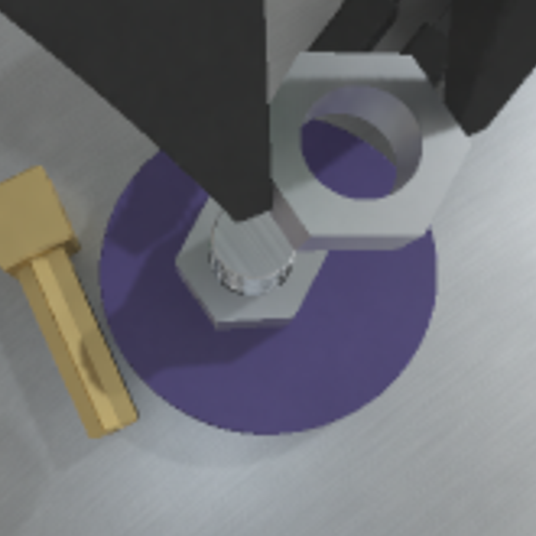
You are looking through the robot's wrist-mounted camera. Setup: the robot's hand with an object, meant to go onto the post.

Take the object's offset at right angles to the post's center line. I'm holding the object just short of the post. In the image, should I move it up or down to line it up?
down

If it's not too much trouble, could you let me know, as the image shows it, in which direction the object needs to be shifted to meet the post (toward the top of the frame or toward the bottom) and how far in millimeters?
Toward the bottom of the frame, 5 mm

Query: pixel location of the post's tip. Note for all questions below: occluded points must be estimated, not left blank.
(255, 237)

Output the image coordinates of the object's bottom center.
(341, 165)

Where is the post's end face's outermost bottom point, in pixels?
(255, 276)

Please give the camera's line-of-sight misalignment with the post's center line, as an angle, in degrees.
12

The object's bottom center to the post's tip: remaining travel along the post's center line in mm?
Unclear when looking along the axis: probably 35 to 58 mm. A side view would help.

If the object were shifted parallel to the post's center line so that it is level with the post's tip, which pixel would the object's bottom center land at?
(316, 217)

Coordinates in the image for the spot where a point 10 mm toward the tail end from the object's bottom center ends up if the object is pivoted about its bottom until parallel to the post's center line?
(348, 149)
